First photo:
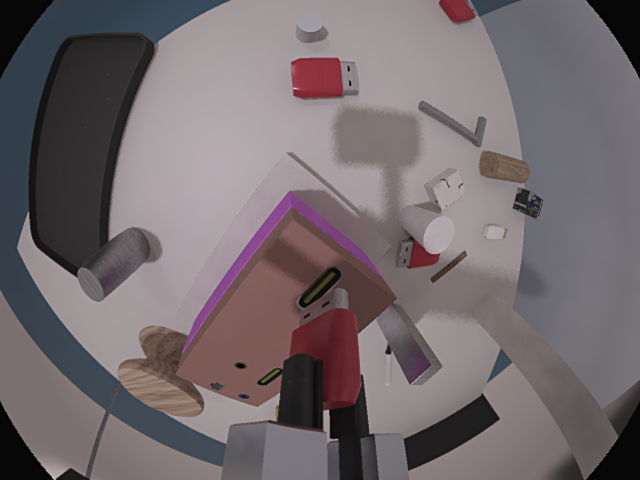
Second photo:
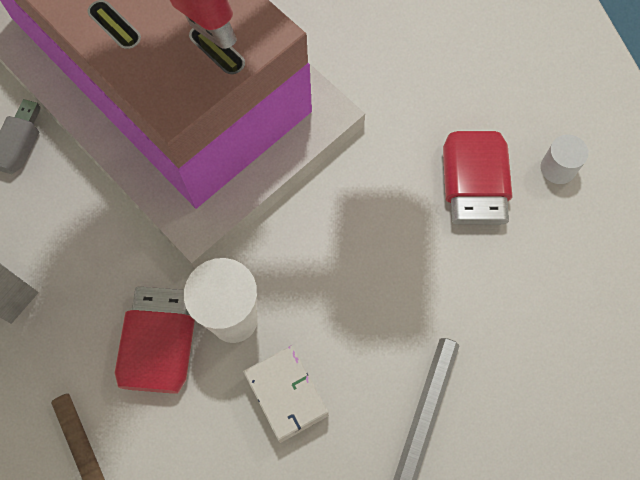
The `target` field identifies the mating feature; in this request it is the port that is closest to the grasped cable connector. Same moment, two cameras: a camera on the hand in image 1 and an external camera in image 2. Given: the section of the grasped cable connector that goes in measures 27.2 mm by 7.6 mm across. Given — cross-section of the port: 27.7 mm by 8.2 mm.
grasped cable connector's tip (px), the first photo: (322, 303)
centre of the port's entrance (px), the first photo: (319, 289)
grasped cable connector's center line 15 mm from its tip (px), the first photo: (322, 332)
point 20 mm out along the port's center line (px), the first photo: (326, 316)
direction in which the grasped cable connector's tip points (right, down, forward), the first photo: [0.03, -0.59, 0.81]
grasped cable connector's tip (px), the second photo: (212, 31)
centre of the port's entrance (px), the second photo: (216, 48)
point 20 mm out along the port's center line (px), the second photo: (209, 18)
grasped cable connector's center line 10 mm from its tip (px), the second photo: (203, 12)
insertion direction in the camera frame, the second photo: [0.01, 0.35, 0.94]
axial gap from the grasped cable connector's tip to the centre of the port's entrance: 11 mm
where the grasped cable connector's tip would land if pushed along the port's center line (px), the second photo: (217, 48)
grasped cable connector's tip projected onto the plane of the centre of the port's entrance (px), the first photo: (319, 289)
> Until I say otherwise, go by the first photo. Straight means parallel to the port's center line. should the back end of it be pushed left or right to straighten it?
right
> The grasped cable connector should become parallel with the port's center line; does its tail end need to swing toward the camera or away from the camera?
toward
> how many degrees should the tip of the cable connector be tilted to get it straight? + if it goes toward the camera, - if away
-11°
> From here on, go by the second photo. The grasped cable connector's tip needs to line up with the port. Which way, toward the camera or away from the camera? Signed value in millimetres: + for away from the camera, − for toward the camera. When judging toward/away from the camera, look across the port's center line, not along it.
0
